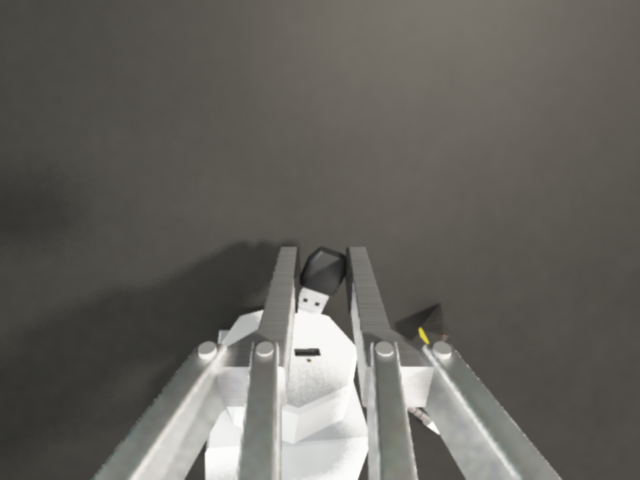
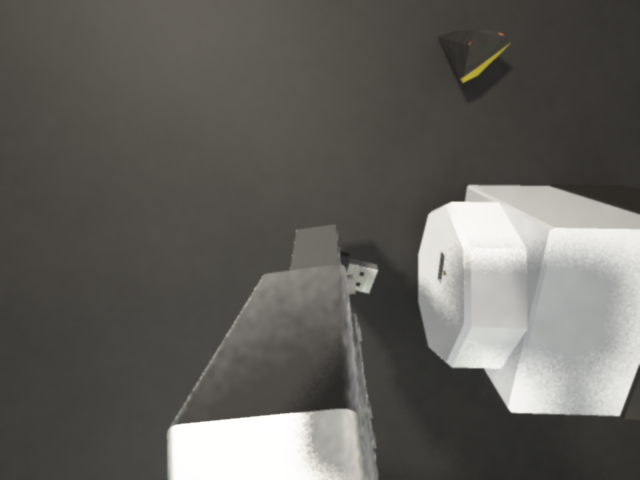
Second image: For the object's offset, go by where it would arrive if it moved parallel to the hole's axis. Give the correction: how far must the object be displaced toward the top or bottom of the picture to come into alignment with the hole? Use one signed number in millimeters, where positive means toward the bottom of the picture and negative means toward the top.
-5.3 mm

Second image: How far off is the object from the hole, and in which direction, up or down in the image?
5.3 mm down

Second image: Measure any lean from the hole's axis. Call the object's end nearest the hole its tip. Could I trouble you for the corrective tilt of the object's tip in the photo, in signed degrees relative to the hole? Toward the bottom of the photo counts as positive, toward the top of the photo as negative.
-13°

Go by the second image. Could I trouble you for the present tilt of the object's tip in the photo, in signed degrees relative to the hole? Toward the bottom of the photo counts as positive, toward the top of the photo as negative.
+13°

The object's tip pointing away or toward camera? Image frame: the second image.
away

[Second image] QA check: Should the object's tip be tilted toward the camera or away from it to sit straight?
The tip should be tilted 5° toward the camera.

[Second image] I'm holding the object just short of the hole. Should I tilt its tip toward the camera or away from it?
Toward the camera.
